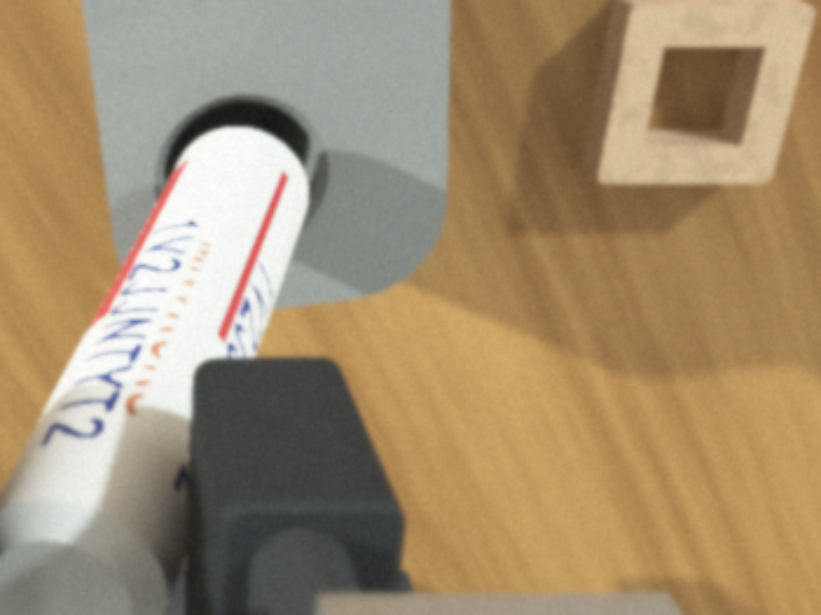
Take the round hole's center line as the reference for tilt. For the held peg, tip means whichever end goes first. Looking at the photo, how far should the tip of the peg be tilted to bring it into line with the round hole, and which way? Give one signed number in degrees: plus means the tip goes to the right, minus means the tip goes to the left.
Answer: -16°
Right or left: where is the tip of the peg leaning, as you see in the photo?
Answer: right
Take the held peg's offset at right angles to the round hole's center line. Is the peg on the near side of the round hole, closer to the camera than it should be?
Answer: Yes
